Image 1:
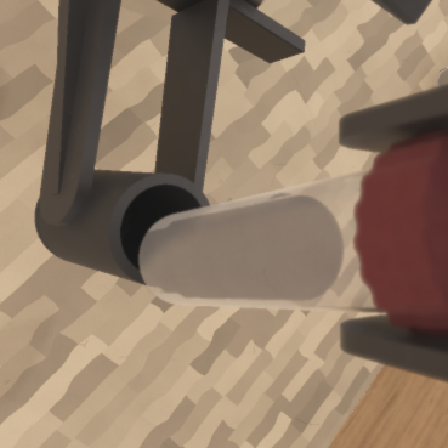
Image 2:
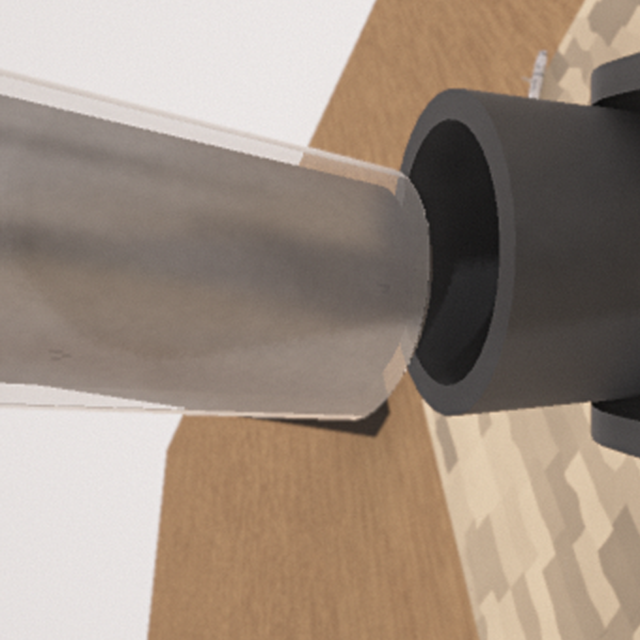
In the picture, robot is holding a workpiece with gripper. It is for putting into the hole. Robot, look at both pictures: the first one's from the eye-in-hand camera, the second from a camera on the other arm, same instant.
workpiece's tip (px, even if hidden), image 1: (183, 258)
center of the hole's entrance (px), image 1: (166, 230)
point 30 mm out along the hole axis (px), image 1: (235, 243)
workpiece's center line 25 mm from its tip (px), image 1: (231, 254)
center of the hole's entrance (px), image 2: (442, 252)
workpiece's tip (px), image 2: (372, 292)
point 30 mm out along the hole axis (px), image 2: (60, 246)
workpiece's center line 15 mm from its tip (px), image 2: (212, 269)
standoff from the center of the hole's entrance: 4.6 mm
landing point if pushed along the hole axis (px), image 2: (417, 291)
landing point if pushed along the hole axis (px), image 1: (174, 256)
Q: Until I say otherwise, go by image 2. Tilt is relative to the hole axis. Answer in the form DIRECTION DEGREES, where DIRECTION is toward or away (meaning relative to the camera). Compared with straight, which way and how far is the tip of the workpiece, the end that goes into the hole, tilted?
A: away 9.3
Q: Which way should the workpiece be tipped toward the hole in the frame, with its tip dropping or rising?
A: rising
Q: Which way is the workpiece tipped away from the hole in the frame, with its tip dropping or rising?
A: dropping
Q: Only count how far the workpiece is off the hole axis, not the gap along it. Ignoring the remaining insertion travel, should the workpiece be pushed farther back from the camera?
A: No.
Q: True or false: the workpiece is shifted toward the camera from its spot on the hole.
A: False
